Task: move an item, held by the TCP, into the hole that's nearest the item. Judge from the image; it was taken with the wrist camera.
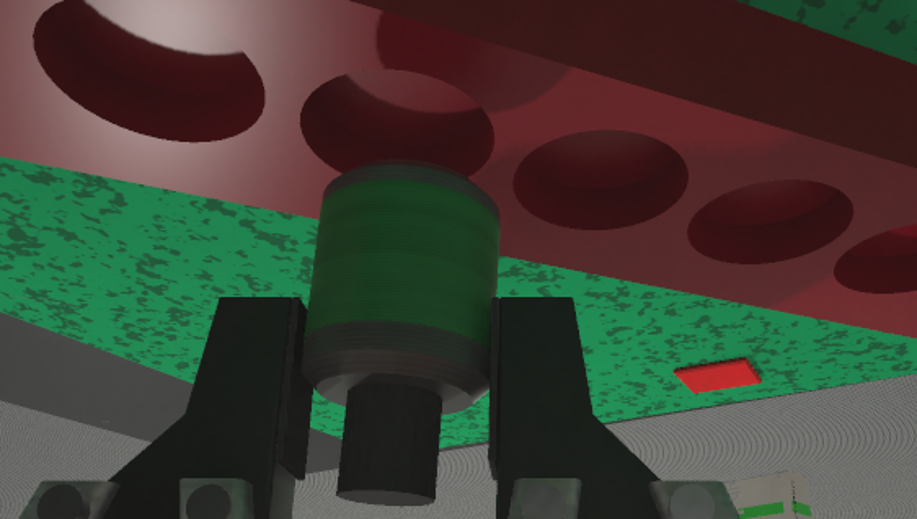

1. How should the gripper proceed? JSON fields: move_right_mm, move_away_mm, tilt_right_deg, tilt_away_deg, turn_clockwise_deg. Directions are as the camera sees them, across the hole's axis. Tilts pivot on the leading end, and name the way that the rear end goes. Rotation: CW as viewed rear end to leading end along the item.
{"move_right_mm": -2.4, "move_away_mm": 3.1, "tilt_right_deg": 2, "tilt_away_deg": -3, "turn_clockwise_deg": 0}
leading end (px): (413, 198)
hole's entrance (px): (398, 136)
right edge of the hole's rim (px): (493, 146)
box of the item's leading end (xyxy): [340, 159, 485, 232]
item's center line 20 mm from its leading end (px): (399, 348)
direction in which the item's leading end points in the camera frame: [0.04, -0.96, 0.28]
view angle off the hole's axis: 54 deg
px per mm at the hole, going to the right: 7.6
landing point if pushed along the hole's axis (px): (418, 123)
